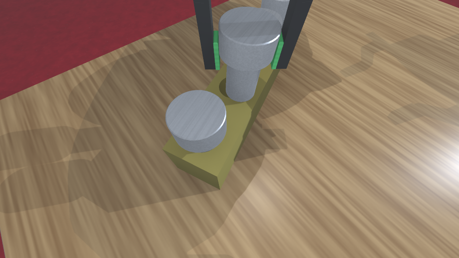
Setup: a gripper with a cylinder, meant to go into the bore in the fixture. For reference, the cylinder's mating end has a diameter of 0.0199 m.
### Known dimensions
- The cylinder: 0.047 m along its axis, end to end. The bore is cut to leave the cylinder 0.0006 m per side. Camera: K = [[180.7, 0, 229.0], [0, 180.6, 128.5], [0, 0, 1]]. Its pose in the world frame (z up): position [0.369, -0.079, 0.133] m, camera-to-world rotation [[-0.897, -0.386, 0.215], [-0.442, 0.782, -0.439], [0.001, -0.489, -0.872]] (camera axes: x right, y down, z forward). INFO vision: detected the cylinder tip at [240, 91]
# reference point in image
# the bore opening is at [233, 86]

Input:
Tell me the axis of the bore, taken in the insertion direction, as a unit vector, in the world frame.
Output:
[0.00, 0.00, -1.00]

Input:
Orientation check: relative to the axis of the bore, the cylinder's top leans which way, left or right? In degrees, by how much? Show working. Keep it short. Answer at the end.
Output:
Tip at [240, 91]
30 mm back along its center line: [245, 55]
If it were straight, that would be at [242, 54]
The difference has a component of 2.7 px right
At about 1.84 px/mm, that's 2.7 / 1.84 = 1.5 mm
Its top leans asin(1.5 / 30) = 3° that way, so its tip points left
=> 3° right

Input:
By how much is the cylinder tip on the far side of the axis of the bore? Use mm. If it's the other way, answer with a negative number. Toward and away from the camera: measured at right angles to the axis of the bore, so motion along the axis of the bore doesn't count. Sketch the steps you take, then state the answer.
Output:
Tip at [240, 91], bore at [233, 86]
Gap along the axis ≈ 0.6 mm
Pushed straight in, it lands at [240, 91]
Its miss has a component of 4.7 px to the near side
Scale that way ≈ 1.09 px/mm
Offset = 4.7 / 1.09 = 4.3 mm
=> -4.3

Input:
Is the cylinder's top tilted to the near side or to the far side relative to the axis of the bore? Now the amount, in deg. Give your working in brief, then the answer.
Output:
Tip at [240, 91]
30 mm back along its center line: [245, 55]
If it were straight, that would be at [242, 54]
The difference has a component of 0.6 px to the near side
At about 1.23 px/mm, that's 0.6 / 1.23 = 0.5 mm
Its top leans asin(0.5 / 30) = 1° that way, so its tip points to the far side
=> 1° to the near side

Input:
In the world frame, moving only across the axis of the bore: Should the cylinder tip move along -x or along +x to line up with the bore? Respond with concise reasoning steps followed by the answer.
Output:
Move right ≈ -4.5 mm, along [-0.92, -0.39, 0.00]
Move to the far side ≈ 4.3 mm, along [0.39, -0.92, 0.00]
x: -4.5 × -0.92 + 4.3 × 0.39 = 5.8 mm
=> +x

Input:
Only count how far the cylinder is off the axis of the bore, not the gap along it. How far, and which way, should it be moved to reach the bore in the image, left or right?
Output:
4.5 mm left

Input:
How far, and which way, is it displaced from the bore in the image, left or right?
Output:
4.5 mm right

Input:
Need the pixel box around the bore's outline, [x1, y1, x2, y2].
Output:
[219, 76, 248, 98]

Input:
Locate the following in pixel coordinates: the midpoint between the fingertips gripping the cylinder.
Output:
[245, 63]

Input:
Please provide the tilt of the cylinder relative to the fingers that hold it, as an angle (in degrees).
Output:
4

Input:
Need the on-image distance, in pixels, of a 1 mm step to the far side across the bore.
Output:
1.1

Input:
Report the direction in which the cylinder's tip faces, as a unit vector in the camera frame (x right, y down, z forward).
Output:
[-0.05, 0.47, 0.88]
